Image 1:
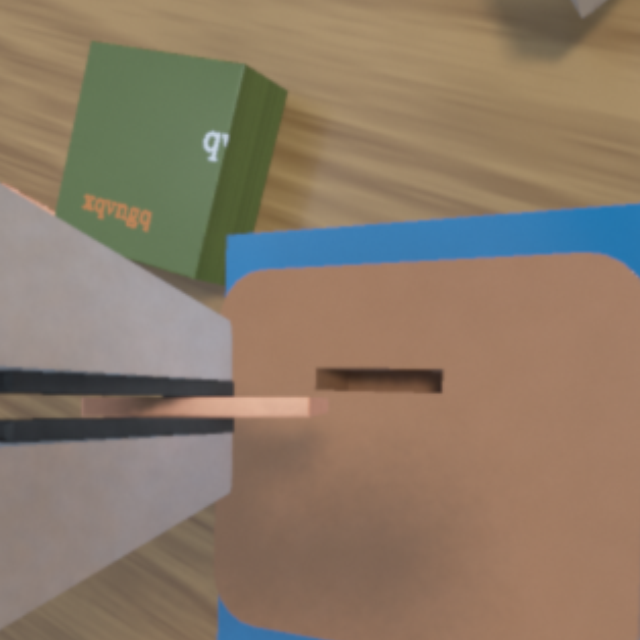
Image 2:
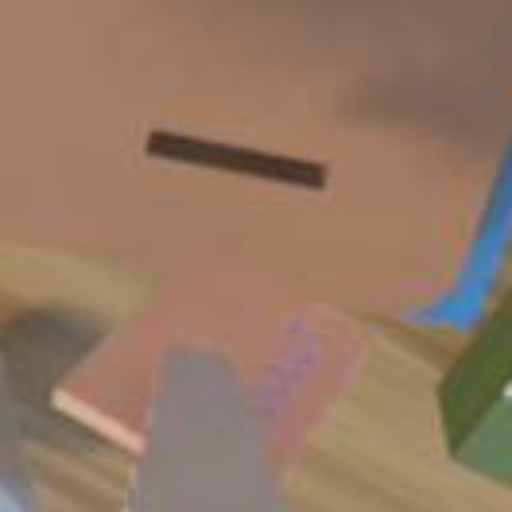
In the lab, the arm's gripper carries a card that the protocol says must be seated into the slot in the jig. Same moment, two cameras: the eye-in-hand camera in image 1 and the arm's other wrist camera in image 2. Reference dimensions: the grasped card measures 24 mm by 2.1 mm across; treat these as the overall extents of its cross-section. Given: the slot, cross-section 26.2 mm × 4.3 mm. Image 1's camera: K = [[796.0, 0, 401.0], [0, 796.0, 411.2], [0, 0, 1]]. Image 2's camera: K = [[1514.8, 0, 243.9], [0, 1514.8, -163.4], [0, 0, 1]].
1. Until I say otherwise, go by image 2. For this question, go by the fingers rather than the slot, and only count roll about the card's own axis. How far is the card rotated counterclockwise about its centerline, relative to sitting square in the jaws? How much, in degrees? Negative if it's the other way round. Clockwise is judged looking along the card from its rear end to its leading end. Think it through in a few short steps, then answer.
Across its leading end, its midline runs from (194, 252) to (372, 342)
Square in the fingers, that would run from (194, 252) to (372, 342)
So it's rolled about 0°
Answer: 0
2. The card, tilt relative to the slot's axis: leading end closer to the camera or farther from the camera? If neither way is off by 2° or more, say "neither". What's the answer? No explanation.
Farther
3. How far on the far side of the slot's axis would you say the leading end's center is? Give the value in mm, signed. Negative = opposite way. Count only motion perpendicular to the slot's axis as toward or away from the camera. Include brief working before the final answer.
Image 2: leading end at (281, 296), slot at (238, 160)
Image 1: leading end at (245, 405), slot at (376, 380)
Let g be the gap along the axis, d the offset away from image 2's camera, and s the offset to the right in image 2
s ≈ 4.6 mm
In image 2 it looks 16.1 mm out along the axis: 0.55 g + 0.83 d - 0.02 s = 16.1
In image 1 it looks 5.0 mm across the axis (down is positive): -0.94 d + 0.34 s = 5.0
Solving: g = 35.0 mm, d = -3.7 mm
Answer: -3.7
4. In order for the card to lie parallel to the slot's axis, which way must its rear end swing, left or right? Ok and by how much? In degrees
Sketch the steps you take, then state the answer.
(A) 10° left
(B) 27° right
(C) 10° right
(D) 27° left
Leading end at (281, 296)
10 mm back along its center line: (245, 339)
If it were straight, that would be at (285, 353)
The difference has a component of 39.4 px left
At about 8.82 px/mm, that's 39.4 / 8.82 = 4.5 mm
Its rear end leans asin(4.5 / 10) = 27° that way, so its leading end points right
Answer: B
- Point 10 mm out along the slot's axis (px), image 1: (349, 378)
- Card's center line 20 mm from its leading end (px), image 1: (218, 406)
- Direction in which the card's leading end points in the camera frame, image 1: [-0.03, -0.01, 1.00]
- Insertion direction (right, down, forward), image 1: [0.44, 0.00, 0.90]
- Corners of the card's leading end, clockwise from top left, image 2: (196, 245), (374, 335), (369, 349), (192, 259)
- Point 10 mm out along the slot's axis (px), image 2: (239, 201)
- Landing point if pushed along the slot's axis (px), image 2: (269, 136)
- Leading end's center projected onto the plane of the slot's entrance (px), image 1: (360, 406)
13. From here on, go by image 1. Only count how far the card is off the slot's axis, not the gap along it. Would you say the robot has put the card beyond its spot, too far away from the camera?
Yes
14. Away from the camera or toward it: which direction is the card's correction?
Toward the camera.
